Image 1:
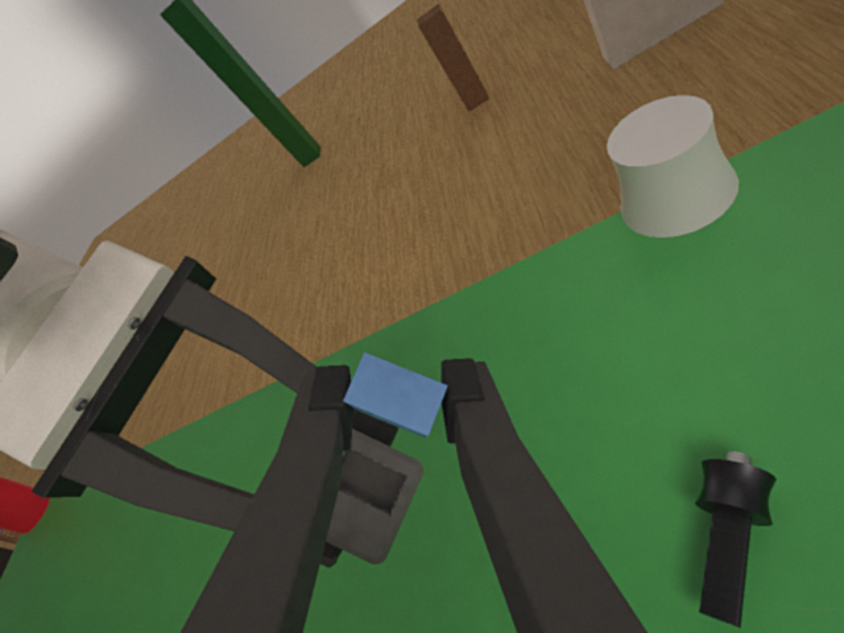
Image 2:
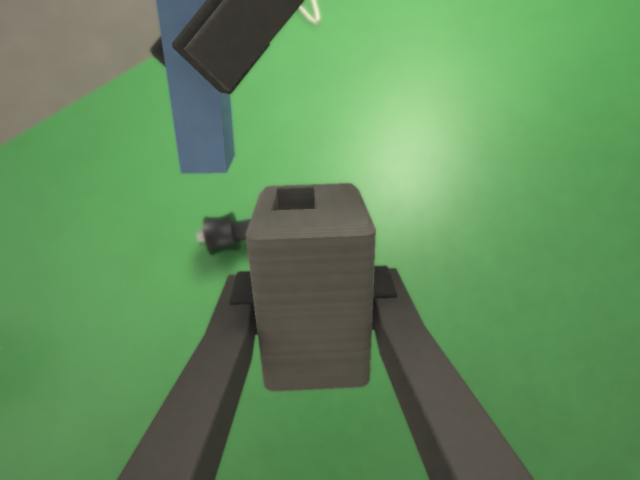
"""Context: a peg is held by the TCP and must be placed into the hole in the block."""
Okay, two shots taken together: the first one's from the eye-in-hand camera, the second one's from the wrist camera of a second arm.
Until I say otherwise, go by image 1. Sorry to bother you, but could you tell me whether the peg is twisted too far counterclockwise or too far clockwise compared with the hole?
Counterclockwise
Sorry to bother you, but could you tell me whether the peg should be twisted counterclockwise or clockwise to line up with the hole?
Clockwise
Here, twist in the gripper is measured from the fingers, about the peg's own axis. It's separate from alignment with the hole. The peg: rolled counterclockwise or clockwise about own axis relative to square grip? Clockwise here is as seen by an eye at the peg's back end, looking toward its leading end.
Clockwise
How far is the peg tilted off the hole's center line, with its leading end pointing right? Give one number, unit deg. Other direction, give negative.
1
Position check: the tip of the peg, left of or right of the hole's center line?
Right
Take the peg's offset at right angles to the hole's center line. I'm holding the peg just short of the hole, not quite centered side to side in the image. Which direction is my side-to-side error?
Rightward.
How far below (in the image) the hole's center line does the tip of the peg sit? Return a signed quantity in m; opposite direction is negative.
-0.0212
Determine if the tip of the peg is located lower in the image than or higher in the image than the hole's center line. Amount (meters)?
Higher, 0.0212 m
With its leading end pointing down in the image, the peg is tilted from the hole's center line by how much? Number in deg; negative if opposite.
-2
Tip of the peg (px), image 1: (400, 406)
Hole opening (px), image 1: (368, 480)
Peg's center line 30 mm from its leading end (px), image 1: (397, 397)
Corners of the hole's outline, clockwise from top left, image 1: (347, 448), (406, 476), (389, 514), (329, 484)
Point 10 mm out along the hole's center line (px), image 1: (366, 481)
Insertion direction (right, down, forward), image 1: [-0.04, 0.28, 0.96]
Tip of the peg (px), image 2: (210, 163)
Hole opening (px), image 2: (294, 197)
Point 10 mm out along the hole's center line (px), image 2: (292, 163)
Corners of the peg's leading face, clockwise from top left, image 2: (196, 155), (235, 155), (226, 173), (180, 173)
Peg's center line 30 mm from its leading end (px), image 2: (197, 43)
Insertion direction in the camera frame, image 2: [0.03, 0.90, 0.43]
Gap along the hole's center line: 0.0109 m
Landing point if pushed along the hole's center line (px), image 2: (215, 200)
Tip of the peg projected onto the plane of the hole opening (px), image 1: (400, 410)
